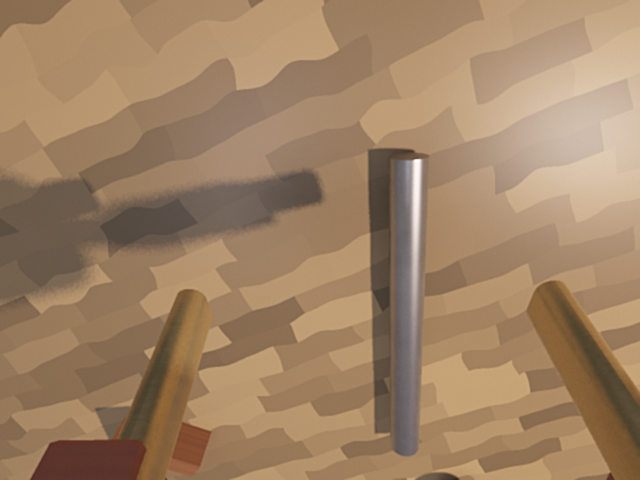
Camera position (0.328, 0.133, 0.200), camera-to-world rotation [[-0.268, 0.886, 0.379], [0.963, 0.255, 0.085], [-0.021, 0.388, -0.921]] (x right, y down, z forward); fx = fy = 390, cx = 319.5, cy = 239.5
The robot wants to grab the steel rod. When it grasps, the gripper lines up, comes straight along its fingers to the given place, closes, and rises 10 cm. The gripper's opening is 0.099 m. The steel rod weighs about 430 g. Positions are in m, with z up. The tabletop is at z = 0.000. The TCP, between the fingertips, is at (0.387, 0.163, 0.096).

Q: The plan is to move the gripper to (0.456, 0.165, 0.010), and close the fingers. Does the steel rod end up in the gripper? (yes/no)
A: no

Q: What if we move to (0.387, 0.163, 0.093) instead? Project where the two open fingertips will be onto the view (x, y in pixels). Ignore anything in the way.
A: (212, 303) and (526, 296)

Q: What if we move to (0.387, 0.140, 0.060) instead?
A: (176, 244) and (430, 237)

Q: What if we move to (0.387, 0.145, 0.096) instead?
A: (151, 292) and (473, 285)

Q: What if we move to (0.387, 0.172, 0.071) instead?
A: (251, 276) and (520, 270)

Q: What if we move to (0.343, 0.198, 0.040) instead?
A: (348, 164) and (596, 156)

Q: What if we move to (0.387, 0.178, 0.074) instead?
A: (266, 284) and (539, 278)
